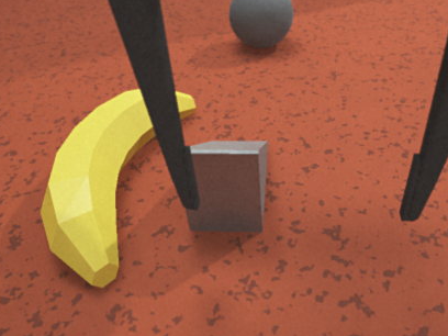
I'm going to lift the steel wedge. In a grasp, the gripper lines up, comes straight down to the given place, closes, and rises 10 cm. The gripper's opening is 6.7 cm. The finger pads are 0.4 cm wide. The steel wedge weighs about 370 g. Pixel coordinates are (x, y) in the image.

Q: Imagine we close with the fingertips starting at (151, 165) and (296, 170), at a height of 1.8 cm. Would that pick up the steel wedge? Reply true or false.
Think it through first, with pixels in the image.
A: Way in: clear.
The fingers overlap it by 1.4 cm from their tips.
Width at the pads: 3.1 cm
Once gripped, the pads press on it head-on.
Weight: about 370 g
Center of mass: (229, 172), 0.1 cm horizontally from the middle of where it's gripped
The pads can hold that.
Answer: true
